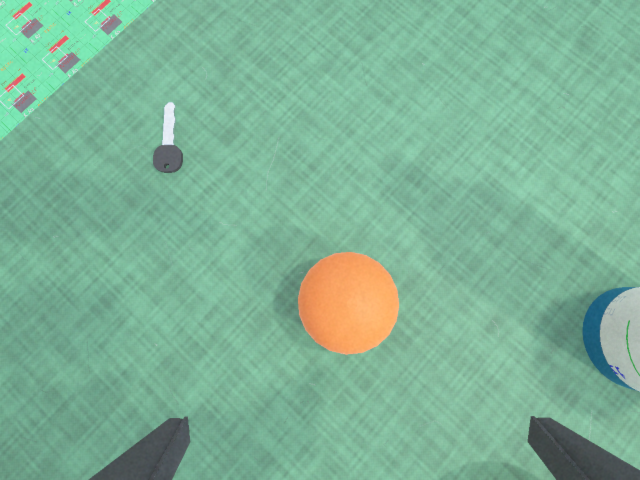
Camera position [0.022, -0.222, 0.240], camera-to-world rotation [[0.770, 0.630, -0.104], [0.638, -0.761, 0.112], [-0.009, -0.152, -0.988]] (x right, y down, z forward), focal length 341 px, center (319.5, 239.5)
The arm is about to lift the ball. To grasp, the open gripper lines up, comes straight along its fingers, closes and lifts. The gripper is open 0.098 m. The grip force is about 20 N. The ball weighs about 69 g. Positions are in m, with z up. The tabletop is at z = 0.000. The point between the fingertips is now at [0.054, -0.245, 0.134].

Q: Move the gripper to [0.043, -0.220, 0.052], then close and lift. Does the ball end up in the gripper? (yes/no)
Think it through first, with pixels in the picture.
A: Open fingertips: [264, 315] and [446, 315]
Their height above the table: 0.052 m
Way in: clear.
The fingers overlap it by 0.008 m from their tips.
They meet a corner or a slope.
That's too steep for friction to hold.
Answer: no

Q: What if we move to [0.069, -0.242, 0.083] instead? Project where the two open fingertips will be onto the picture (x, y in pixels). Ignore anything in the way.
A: [264, 400] and [489, 400]
